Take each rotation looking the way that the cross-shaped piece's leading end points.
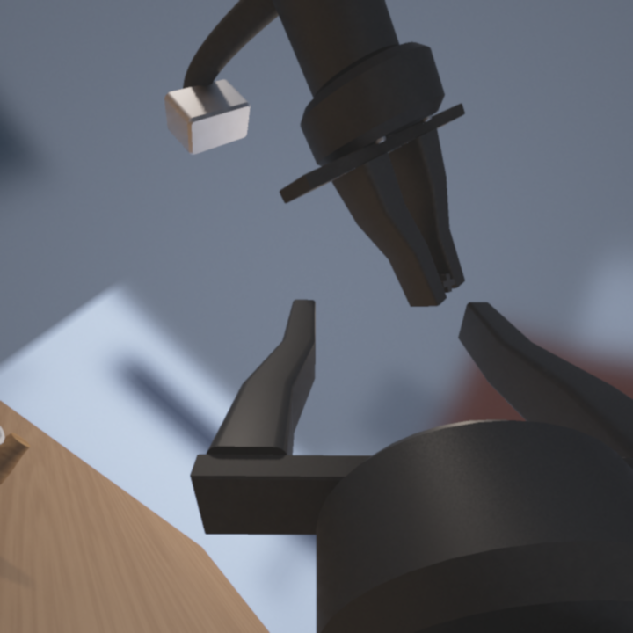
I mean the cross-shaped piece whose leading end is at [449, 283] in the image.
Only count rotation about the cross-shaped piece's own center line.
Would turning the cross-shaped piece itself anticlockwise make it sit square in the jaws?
no

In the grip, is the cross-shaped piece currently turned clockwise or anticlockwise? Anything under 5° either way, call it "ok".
anticlockwise
